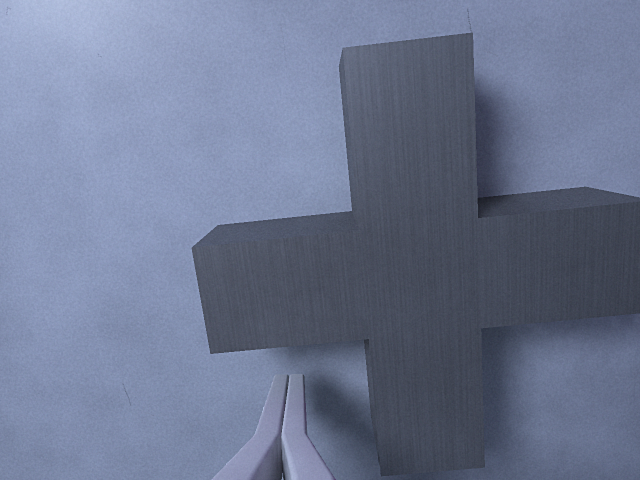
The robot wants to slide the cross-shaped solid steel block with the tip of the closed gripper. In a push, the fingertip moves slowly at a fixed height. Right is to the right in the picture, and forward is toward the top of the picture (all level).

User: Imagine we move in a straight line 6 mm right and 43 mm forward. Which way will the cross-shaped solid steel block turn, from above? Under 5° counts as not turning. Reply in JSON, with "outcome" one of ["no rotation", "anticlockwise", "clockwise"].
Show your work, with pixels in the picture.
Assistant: The push goes from (289, 394) to (308, 260).
In the picture, it goes mostly up.
The center of mass is at (410, 264).
The push's line passes left of the center of mass.
Pushing up, left of the center of mass, turns it clockwise.
Answer: {"outcome": "clockwise"}

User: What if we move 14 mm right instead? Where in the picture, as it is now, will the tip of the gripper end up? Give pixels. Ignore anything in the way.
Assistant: (333, 394)

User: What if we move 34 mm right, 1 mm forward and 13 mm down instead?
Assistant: (393, 371)

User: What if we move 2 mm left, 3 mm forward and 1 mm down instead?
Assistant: (283, 384)
